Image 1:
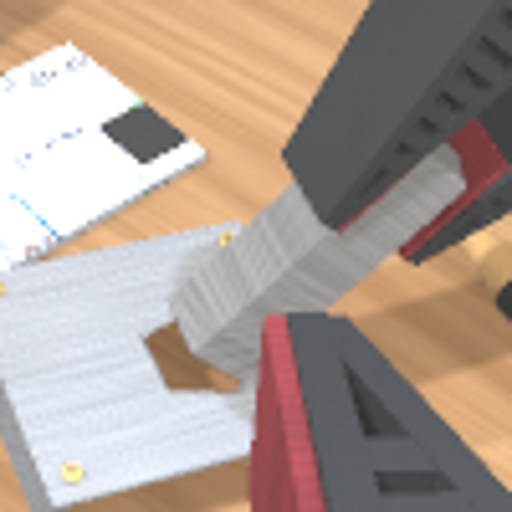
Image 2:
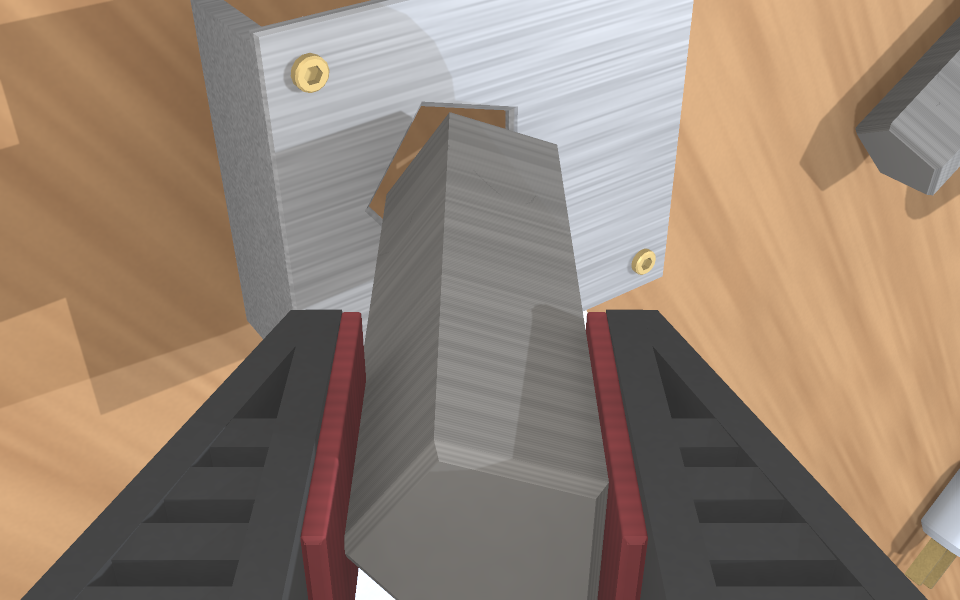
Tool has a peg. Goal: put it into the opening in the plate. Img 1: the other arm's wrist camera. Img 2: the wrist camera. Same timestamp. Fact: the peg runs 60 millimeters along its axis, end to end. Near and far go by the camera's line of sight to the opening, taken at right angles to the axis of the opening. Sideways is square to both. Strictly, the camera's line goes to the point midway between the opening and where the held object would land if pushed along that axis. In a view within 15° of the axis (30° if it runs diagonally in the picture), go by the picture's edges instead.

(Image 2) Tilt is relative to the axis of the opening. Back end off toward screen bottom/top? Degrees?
Toward screen bottom, 22.2°
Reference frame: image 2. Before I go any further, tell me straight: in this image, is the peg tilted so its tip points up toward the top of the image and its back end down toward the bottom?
Yes
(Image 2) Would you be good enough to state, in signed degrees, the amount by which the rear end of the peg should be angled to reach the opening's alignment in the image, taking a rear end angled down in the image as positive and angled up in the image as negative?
-22.2°
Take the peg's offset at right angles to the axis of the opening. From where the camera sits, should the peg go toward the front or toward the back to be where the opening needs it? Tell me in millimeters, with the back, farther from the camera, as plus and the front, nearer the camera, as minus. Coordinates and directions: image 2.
+0.8 mm
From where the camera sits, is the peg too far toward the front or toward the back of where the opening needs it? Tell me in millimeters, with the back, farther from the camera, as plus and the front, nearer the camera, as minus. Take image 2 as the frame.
-0.8 mm
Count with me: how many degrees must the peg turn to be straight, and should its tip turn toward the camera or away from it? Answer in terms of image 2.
26.9 degrees, toward the camera.
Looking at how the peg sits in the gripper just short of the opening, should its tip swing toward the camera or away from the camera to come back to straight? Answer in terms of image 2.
Its tip should swing 26.9° toward the camera.
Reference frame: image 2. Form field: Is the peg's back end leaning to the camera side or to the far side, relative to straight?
The back end leans 26.9° to the camera side.
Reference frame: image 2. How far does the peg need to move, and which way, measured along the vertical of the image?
1.1 mm toward the bottom
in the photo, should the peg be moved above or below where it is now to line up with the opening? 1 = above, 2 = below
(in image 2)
2
